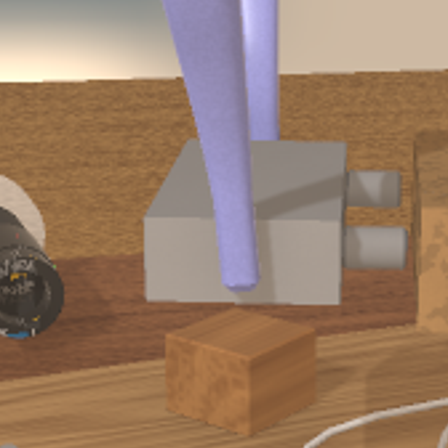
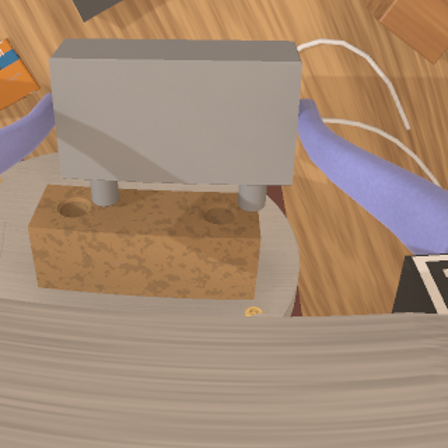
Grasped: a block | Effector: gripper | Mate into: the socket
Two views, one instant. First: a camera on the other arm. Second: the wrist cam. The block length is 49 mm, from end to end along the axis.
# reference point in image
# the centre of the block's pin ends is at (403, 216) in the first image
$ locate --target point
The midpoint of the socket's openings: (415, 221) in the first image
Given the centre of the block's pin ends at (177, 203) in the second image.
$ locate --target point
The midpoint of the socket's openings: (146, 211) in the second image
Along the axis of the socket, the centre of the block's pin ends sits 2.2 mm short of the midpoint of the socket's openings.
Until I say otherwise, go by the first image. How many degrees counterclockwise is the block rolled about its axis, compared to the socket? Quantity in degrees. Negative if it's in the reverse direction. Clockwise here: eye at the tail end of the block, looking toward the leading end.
-1
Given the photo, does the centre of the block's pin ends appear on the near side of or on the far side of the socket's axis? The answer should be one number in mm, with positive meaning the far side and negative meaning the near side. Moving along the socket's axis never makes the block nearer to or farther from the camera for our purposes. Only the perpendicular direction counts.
9.6
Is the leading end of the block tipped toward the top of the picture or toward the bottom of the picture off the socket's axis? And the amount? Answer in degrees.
0 deg
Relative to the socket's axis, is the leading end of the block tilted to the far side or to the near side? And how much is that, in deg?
Far side, 1 deg
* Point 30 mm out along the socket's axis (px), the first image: (267, 217)
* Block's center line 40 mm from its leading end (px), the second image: (176, 81)
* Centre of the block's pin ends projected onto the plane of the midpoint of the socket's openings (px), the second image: (177, 209)
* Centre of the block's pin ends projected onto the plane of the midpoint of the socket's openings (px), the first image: (414, 217)
